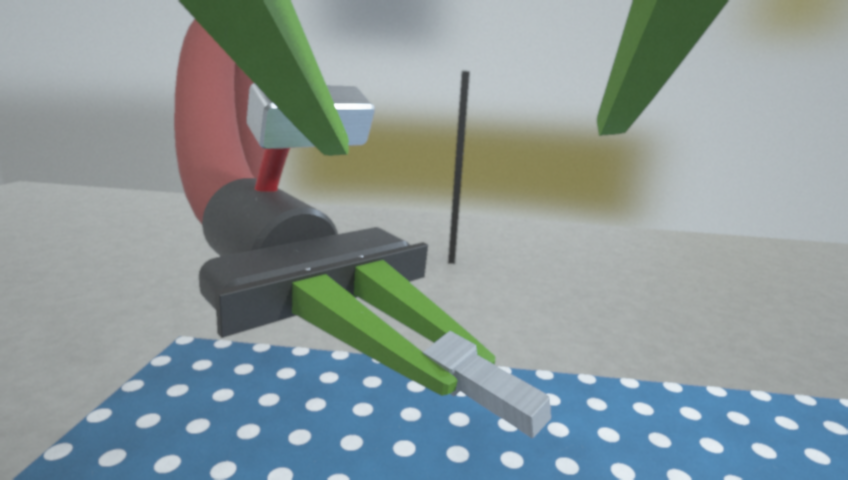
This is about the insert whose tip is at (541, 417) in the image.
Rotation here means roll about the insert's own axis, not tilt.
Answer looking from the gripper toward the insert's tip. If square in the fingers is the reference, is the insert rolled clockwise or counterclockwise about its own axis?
Clockwise
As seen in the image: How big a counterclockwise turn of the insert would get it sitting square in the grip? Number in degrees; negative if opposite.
-17
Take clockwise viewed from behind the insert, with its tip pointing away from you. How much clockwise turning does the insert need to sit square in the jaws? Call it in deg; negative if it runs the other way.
-17
